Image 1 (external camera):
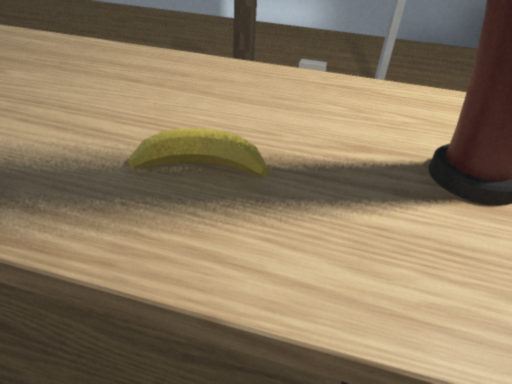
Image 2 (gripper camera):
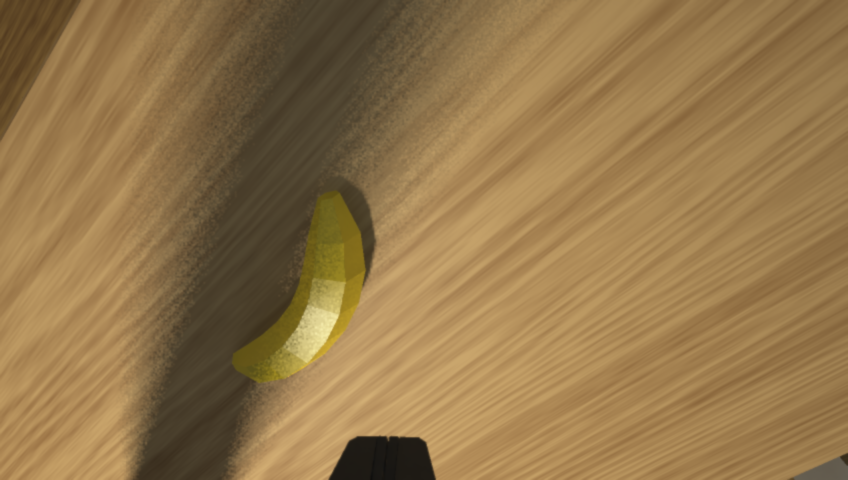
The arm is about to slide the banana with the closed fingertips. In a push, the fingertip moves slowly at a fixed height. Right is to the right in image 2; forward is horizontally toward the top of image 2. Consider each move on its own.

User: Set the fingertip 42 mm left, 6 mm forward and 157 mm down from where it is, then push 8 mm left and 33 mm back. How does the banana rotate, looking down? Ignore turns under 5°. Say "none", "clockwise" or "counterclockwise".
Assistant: none

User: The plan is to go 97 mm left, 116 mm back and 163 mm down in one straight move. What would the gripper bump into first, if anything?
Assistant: The banana

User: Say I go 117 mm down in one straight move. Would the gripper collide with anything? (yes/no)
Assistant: no
